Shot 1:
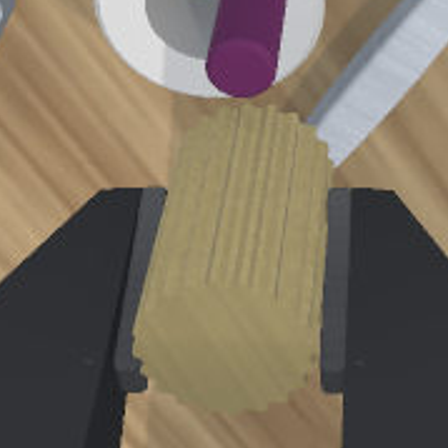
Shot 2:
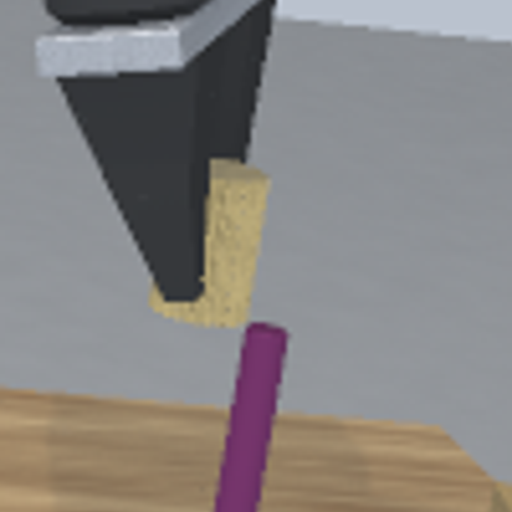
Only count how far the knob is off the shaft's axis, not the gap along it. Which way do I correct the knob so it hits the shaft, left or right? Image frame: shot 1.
left
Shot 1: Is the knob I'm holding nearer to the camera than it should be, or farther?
It's farther than it should be.
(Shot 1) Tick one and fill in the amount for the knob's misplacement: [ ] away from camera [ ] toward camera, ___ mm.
Away from camera, 11 mm
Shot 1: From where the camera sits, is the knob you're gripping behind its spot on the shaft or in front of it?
Behind
